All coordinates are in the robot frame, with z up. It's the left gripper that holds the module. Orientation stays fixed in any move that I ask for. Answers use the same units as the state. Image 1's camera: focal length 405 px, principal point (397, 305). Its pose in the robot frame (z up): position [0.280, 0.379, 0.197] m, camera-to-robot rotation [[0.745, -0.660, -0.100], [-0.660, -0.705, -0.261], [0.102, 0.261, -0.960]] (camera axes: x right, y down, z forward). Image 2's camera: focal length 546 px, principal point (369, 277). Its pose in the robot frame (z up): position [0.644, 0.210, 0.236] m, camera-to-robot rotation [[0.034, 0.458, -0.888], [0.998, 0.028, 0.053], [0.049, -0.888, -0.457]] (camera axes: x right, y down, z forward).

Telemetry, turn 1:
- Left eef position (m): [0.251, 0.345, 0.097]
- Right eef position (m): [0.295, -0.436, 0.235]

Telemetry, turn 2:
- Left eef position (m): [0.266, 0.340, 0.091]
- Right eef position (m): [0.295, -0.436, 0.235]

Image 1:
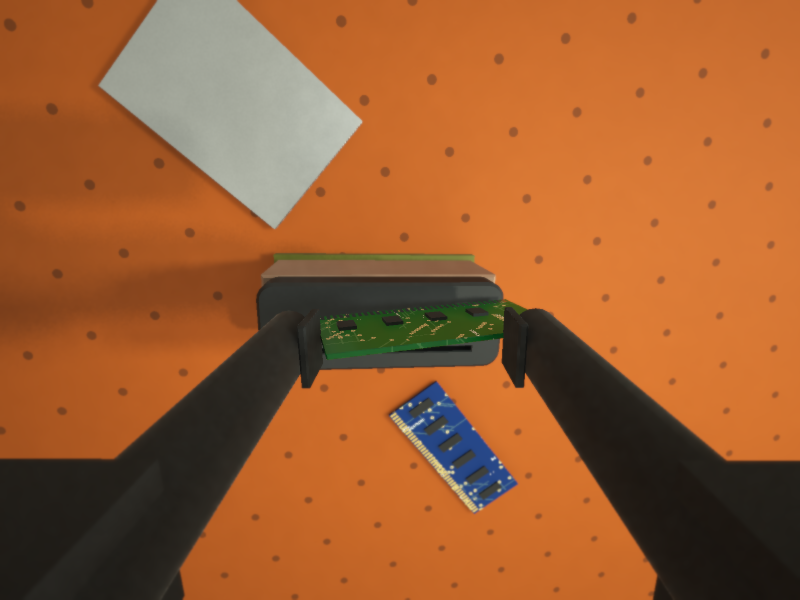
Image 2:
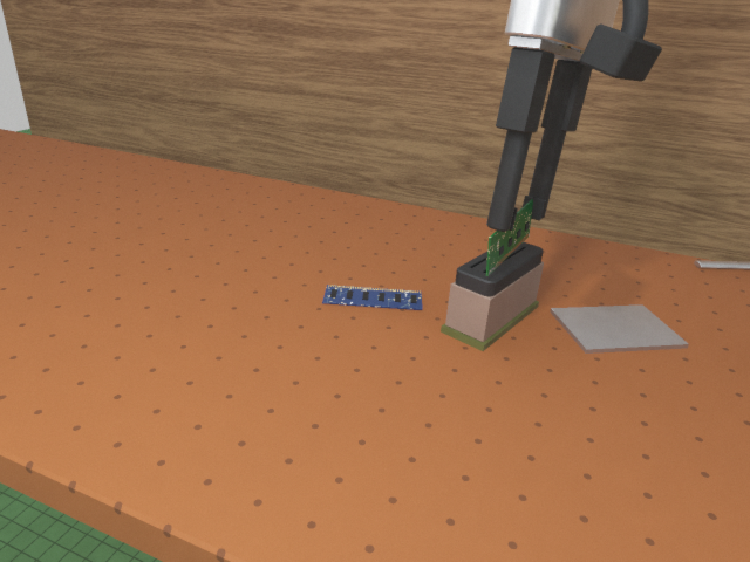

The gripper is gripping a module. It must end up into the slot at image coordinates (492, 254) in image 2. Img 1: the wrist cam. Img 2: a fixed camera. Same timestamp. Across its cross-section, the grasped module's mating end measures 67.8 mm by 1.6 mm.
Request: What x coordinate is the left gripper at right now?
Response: 0.266 m
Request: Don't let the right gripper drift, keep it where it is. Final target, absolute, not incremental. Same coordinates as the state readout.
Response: [0.295, -0.436, 0.235]
